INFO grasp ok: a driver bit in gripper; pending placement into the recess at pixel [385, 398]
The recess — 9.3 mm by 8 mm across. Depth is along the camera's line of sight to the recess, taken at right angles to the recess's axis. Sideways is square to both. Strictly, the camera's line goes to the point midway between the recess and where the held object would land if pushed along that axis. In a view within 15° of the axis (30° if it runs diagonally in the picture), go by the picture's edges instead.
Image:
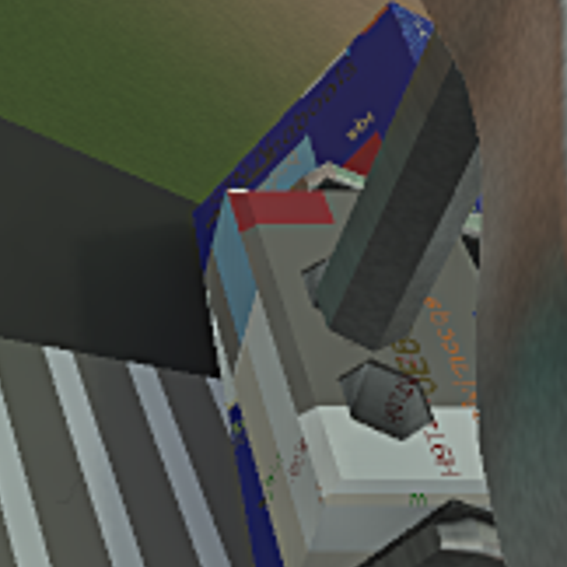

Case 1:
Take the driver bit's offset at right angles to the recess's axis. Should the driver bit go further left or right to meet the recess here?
right
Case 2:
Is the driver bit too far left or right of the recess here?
left
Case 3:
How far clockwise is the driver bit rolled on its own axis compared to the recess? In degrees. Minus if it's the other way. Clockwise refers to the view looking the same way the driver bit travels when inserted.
1
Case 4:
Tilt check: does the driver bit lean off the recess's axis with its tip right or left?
left
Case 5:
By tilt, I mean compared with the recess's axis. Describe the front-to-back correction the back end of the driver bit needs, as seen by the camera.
Leaning toward the camera
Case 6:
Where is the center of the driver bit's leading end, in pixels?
(358, 317)
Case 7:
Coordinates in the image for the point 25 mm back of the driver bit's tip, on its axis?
(453, 121)
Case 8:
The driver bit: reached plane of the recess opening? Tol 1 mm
no
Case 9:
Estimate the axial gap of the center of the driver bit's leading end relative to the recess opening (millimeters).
11.4 mm
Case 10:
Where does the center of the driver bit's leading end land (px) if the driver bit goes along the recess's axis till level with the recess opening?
(332, 391)
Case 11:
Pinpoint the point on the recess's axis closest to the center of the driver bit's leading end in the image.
(414, 325)
